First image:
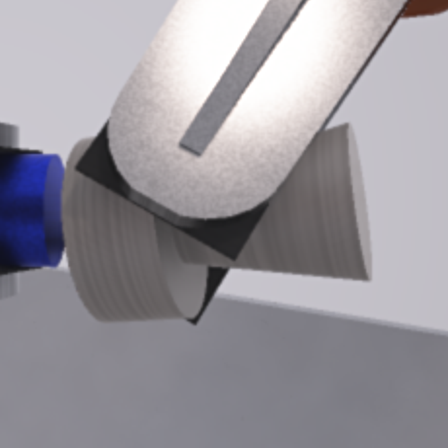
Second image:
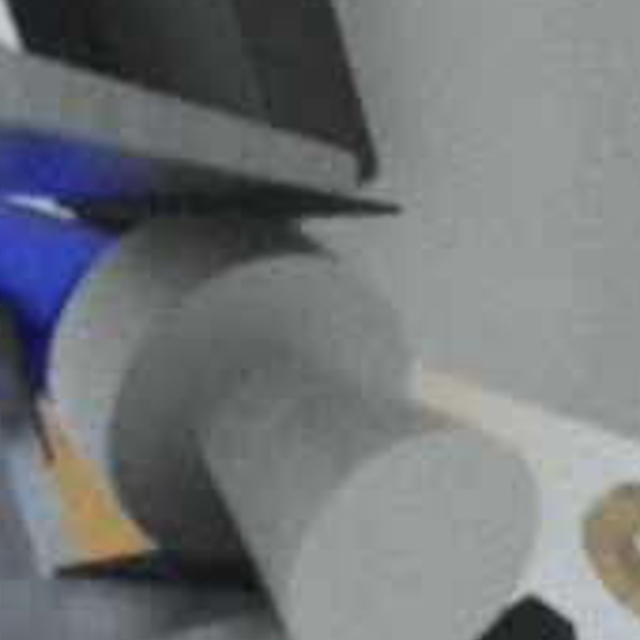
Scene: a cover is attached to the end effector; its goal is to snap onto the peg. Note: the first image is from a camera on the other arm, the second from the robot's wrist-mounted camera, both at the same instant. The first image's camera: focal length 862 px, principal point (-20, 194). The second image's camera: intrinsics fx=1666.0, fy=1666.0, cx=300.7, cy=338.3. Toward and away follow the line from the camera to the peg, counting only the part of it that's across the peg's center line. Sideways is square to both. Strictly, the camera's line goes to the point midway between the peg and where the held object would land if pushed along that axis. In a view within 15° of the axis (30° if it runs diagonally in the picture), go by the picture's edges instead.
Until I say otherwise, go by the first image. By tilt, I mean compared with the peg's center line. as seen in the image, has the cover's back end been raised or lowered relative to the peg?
it's been raised.
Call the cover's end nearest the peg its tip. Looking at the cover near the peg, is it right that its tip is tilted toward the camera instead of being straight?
No
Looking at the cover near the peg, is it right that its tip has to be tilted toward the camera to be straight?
Yes
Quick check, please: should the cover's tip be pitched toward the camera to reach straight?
Yes
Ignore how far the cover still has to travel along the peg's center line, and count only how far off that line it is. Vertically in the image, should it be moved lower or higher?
Higher
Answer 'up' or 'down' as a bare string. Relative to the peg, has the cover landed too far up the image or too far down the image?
down
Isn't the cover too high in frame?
No
